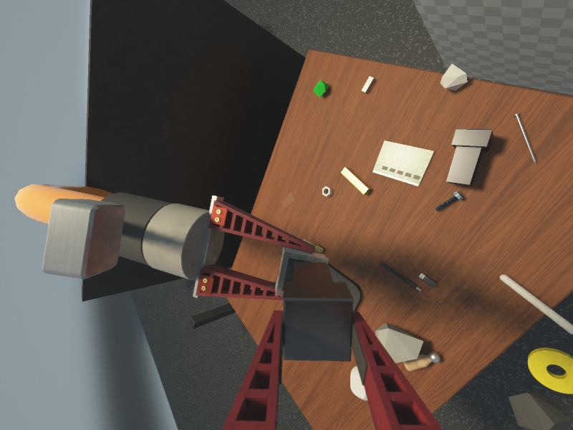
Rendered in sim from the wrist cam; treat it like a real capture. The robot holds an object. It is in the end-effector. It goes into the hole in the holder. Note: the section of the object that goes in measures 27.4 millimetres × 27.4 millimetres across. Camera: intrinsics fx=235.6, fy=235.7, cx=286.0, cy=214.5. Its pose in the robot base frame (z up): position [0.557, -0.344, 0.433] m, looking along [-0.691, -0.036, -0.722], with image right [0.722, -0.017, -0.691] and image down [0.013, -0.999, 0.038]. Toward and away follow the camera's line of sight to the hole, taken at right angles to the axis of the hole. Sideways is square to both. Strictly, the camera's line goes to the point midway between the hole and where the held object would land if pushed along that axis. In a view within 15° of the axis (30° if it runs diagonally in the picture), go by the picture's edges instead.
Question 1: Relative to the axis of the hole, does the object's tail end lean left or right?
left
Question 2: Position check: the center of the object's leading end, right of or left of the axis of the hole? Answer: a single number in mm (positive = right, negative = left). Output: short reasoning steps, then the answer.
Tip at (309, 277), hole at (302, 277)
Gap along the axis ≈ 2.7 mm
Pushed straight in, it lands at (309, 276)
Its miss has a component of 7.2 px right
Scale that way ≈ 1.15 px/mm
Offset = 7.2 / 1.15 = 6.3 mm
Final answer: +6.3
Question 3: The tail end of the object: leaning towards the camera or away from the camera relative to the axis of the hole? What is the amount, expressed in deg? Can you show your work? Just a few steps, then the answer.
If it were straight, the object would be seen about 18° from end-on
It's seen about 24° from end-on
Its tail end leans 24 - 18 = 6° away from the camera, so its tip points towards the camera
Final answer: 6 degrees away
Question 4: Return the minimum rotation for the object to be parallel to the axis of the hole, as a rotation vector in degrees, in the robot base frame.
[-5, 5, 5]
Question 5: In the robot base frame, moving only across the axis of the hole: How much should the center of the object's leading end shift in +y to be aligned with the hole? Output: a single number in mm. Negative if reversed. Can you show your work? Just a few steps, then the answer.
Move right ≈ -6.2 mm, along [0.64, 0.37, -0.67]
Move away from the camera ≈ -1.3 mm, along [0.25, -0.93, -0.26]
y: -6.2 × 0.37 + -1.3 × -0.93 = -1.1 mm
Final answer: -1.1
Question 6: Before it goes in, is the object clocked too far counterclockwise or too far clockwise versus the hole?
counterclockwise
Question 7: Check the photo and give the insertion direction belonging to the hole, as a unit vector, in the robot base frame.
[-0.72, 0.00, -0.69]
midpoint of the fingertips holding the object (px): (315, 320)
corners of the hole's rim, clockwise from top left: (289, 258), (321, 264), (315, 296), (282, 290)
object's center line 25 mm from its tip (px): (311, 290)
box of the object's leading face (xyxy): [295, 262, 324, 290]
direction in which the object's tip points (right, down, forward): [0.04, -0.16, 0.99]
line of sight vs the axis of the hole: 18 degrees
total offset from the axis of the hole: 6.3 mm
